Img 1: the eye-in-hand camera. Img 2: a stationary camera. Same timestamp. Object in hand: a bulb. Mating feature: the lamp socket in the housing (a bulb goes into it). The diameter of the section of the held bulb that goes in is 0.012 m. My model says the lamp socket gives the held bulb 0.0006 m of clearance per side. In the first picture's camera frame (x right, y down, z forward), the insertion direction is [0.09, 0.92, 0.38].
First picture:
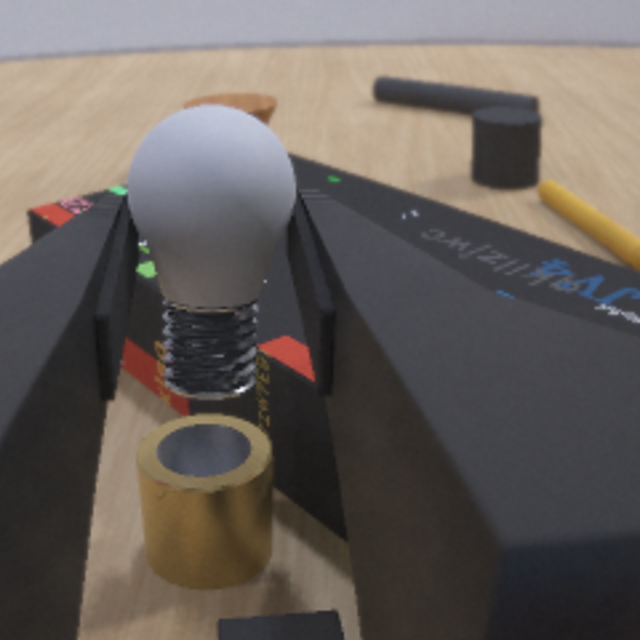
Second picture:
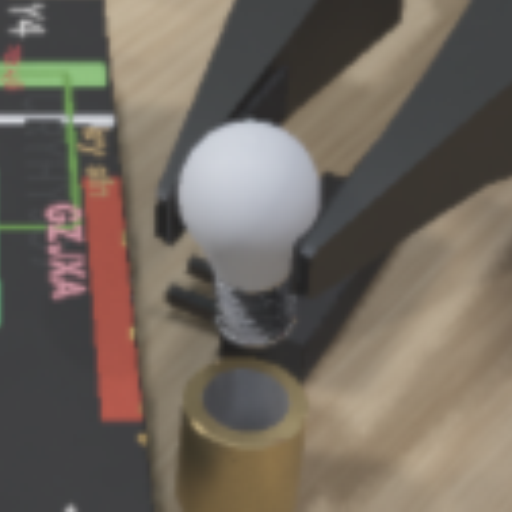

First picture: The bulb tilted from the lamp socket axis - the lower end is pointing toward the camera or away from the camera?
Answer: Toward

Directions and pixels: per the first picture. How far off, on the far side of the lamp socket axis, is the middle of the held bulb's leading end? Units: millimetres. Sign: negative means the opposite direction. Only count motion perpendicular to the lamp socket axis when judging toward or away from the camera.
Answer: -3.5

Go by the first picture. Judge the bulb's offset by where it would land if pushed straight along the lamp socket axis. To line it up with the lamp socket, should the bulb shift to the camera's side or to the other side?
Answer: the other side

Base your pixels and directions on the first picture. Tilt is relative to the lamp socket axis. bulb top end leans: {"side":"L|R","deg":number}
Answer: {"side":"R","deg":4}

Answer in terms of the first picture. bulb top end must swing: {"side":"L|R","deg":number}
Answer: {"side":"L","deg":4}
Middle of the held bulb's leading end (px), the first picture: (209, 383)
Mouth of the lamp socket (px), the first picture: (203, 449)
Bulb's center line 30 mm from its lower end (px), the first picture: (211, 147)
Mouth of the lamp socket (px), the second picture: (245, 400)
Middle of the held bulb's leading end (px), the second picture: (255, 318)
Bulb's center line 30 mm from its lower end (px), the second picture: (248, 167)
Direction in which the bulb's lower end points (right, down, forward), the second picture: [0.04, 0.85, 0.53]
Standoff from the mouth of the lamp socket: 12.4 mm
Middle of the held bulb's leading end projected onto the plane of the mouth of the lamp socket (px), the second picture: (248, 382)
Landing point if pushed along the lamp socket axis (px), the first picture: (214, 463)
